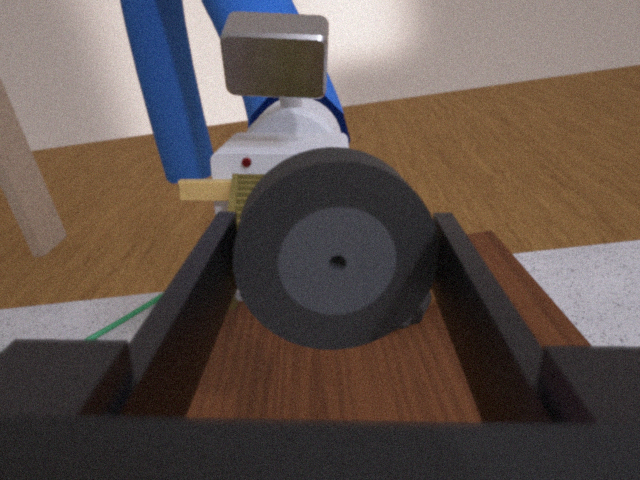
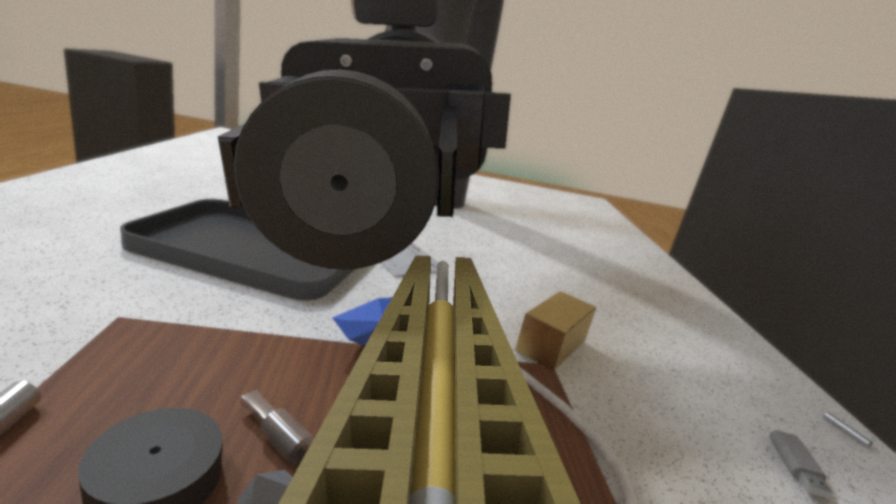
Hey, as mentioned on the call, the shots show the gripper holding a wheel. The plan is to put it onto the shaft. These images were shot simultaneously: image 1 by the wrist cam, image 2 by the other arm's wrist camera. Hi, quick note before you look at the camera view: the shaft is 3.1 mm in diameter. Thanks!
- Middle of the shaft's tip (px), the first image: (240, 296)
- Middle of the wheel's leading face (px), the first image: (330, 237)
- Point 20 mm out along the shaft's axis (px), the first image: (226, 333)
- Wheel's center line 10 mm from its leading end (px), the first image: (334, 252)
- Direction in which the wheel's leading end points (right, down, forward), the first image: [-0.08, -0.39, 0.92]
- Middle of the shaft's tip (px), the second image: (442, 265)
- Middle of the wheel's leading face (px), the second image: (339, 182)
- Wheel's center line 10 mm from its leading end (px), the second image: (343, 171)
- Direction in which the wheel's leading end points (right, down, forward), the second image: [0.10, 0.43, -0.89]
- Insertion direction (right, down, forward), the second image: [-0.01, 0.43, -0.90]
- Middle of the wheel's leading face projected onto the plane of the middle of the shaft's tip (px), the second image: (336, 187)
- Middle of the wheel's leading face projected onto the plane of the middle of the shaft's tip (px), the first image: (330, 233)
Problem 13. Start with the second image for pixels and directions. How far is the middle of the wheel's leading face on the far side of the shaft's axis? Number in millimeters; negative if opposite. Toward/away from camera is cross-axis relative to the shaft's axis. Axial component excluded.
-12.2
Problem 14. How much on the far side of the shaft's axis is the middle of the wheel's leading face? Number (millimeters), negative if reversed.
-12.2
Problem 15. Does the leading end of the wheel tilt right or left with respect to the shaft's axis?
Right
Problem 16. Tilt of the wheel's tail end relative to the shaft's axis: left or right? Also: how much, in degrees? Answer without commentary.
Left, 6.0 deg
